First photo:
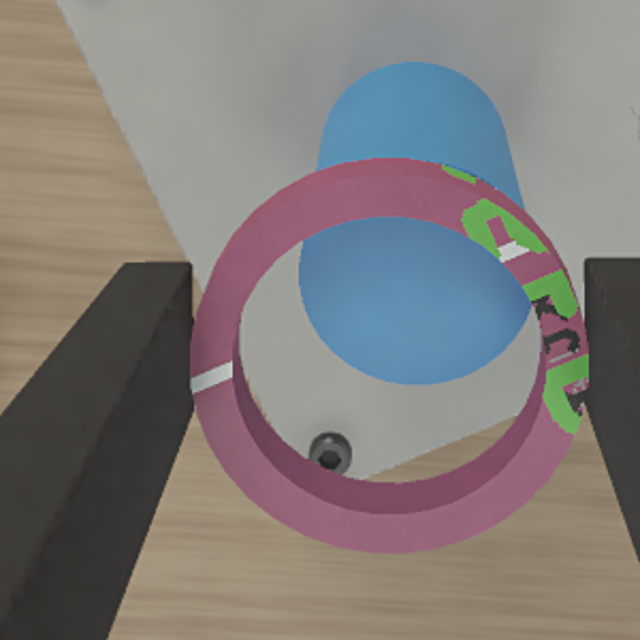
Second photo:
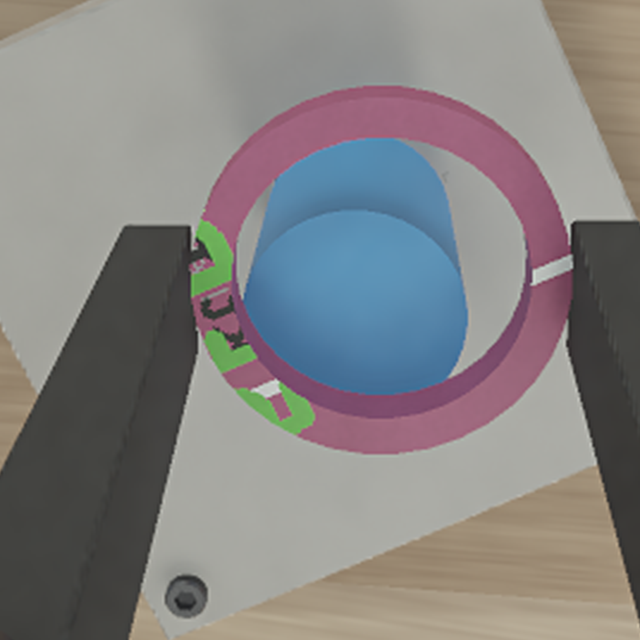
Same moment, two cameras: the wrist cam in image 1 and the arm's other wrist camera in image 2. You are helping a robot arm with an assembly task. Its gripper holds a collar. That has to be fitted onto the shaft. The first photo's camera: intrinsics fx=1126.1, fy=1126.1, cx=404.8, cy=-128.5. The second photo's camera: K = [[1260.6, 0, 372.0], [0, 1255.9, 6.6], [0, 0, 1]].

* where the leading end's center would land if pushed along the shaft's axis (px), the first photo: (390, 336)
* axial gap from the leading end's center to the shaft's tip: 1 mm
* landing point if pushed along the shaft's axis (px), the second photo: (381, 259)
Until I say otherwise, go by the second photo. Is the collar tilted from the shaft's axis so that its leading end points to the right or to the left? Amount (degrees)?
left, 1 degree
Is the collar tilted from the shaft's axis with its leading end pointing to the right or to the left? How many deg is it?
left, 1 degree
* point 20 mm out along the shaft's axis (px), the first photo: (422, 406)
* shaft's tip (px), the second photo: (354, 318)
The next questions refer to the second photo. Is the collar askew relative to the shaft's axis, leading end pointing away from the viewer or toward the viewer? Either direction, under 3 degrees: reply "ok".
ok
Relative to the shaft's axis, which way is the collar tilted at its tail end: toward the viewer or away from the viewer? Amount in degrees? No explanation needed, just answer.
away, 2 degrees
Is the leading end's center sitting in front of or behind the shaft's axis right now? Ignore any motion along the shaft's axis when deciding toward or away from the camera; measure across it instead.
in front
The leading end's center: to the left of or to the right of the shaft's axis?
right
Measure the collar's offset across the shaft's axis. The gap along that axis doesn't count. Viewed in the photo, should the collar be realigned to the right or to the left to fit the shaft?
Left
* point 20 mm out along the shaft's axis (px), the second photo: (350, 416)
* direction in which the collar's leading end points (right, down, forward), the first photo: [0.01, -0.11, 0.99]
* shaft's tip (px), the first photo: (418, 275)
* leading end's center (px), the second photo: (381, 262)
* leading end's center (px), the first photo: (390, 341)
